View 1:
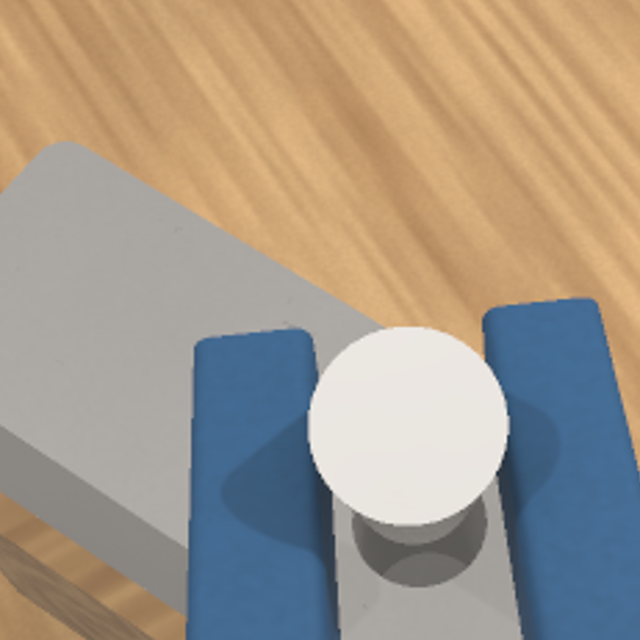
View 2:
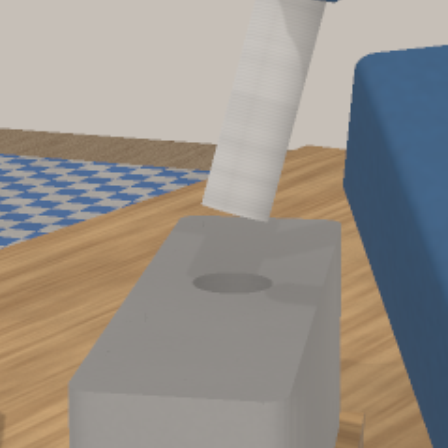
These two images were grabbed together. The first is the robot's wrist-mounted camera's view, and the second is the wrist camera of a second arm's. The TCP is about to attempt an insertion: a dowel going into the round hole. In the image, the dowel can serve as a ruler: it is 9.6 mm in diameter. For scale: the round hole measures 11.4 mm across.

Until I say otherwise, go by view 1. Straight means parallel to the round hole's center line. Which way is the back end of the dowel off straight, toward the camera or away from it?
Toward the camera, by 18°.
